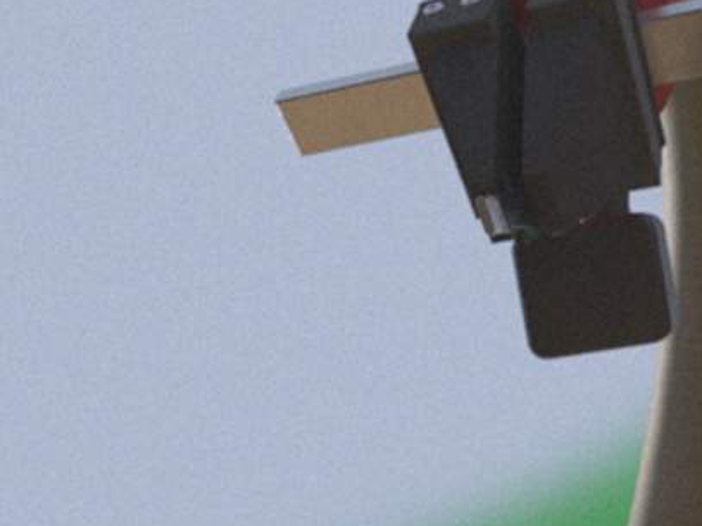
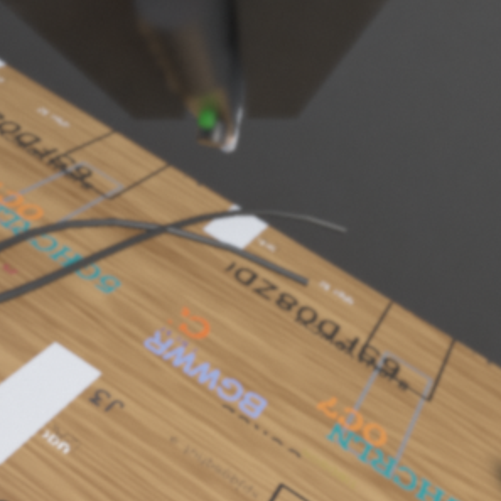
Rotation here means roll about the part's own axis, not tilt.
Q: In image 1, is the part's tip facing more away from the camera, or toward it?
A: Toward

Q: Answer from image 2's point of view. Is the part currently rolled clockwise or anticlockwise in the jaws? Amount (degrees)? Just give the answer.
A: Clockwise, 10°

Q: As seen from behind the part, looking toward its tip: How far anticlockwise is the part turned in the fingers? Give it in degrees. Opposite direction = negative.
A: -10

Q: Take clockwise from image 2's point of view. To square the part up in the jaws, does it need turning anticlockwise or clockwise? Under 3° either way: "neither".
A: Anticlockwise

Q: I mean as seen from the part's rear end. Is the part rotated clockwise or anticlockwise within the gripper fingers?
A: Clockwise
